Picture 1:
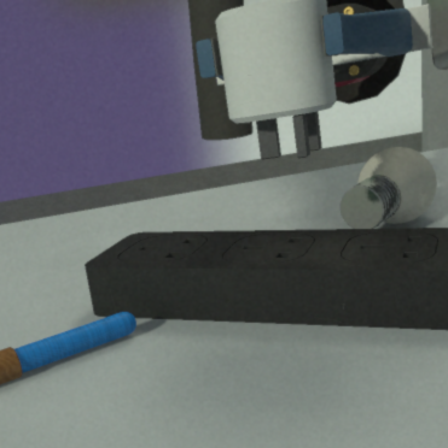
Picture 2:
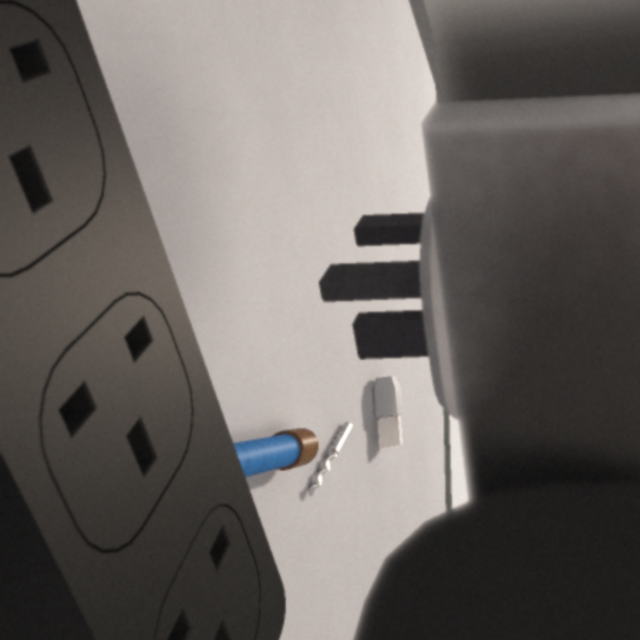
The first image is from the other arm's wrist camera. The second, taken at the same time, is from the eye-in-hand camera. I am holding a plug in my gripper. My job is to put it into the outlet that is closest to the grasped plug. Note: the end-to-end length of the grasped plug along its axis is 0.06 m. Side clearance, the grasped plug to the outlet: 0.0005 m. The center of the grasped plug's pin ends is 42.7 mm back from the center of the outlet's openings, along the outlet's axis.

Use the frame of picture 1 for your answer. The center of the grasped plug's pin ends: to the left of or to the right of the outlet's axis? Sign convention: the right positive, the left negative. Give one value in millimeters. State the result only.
11.6
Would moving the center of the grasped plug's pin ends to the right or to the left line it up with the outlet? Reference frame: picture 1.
left
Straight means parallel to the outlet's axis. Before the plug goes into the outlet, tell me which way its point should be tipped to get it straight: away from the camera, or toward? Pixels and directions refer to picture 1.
Away
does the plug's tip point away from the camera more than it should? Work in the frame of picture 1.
no
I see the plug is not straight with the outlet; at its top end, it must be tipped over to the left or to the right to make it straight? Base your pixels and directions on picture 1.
It must be tipped to the right.
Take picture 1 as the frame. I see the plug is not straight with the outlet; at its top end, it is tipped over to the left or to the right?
It is tipped to the left.
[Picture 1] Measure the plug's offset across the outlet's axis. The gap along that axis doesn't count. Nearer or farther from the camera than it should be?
nearer
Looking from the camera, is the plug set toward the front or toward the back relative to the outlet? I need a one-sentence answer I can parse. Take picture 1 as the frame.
It is set toward the front.
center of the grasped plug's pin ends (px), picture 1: (288, 156)
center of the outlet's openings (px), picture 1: (269, 247)
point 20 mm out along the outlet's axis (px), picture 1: (265, 205)
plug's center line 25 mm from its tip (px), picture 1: (280, 95)
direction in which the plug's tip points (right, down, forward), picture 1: [0.16, 0.95, 0.27]
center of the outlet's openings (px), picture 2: (128, 414)
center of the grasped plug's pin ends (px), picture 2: (350, 301)
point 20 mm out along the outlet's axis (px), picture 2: (237, 400)
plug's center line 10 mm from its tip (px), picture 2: (404, 298)
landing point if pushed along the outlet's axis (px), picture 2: (120, 329)
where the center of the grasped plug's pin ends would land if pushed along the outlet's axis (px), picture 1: (295, 251)
